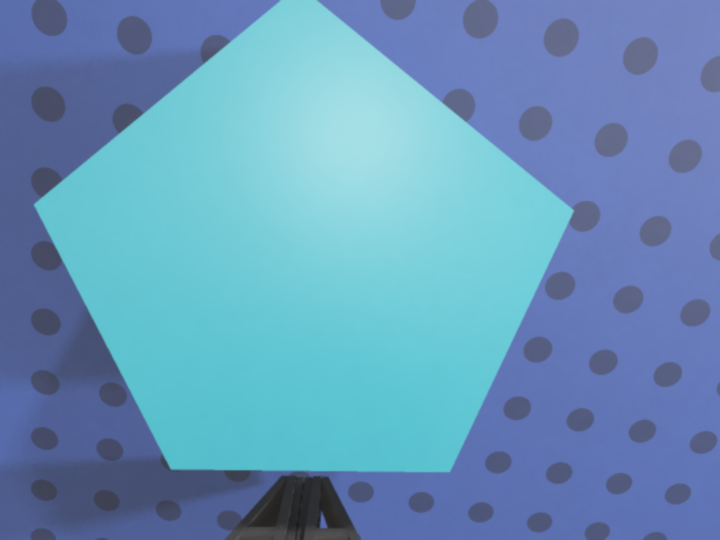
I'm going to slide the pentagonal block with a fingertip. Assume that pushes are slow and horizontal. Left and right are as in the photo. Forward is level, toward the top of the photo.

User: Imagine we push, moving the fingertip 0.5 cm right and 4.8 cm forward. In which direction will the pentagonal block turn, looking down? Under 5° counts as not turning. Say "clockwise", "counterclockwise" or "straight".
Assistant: straight
